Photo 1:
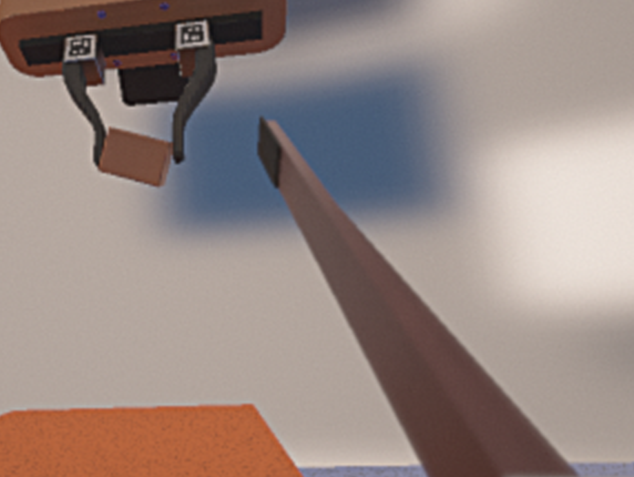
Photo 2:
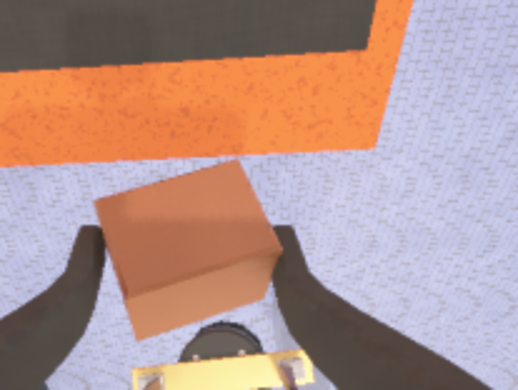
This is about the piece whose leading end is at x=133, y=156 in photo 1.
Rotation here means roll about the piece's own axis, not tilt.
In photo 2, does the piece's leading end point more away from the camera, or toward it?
Away
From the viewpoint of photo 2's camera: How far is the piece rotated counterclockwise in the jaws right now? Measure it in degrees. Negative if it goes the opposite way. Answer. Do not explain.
19
